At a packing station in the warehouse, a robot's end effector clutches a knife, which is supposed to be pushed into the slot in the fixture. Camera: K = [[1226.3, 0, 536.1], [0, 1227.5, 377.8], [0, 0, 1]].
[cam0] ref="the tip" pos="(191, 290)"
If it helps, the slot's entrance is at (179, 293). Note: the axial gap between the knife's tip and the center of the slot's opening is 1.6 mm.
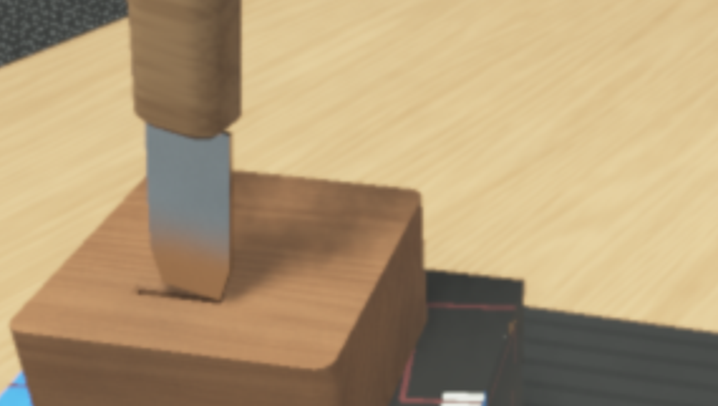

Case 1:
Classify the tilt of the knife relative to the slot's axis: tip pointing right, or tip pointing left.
Left

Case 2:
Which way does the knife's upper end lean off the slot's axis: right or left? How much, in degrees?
7° right

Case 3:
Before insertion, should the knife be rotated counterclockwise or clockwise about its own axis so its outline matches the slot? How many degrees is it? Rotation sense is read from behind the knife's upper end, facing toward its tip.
7° counterclockwise

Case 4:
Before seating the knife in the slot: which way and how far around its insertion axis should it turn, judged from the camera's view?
counterclockwise 7°

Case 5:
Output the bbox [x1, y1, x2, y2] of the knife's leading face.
[162, 279, 221, 300]

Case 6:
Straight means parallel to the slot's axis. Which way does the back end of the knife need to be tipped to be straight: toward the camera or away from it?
The back end needs to be tipped away from the camera.

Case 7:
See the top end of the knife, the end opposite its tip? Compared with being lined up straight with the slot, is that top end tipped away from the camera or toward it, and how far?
Toward the camera, 5 degrees.

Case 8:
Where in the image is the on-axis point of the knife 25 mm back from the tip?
(189, 184)

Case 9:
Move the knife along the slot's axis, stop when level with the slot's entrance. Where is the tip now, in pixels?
(193, 296)
